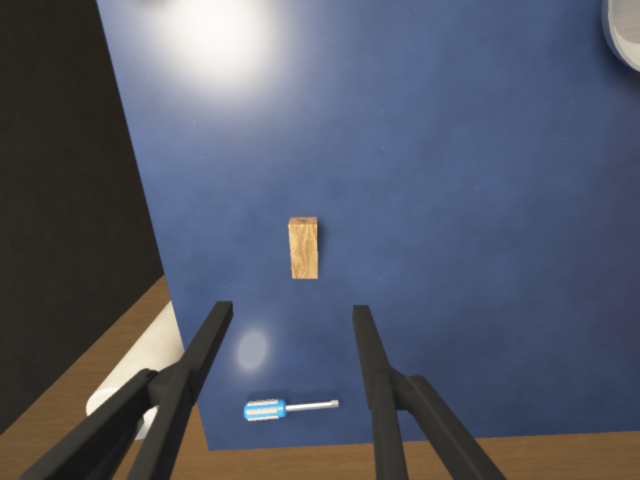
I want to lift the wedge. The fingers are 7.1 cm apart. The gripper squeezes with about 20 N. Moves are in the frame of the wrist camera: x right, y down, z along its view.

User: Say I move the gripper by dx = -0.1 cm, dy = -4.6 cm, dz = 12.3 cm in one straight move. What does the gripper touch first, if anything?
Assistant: Nothing

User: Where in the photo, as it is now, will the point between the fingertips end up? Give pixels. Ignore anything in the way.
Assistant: (302, 236)
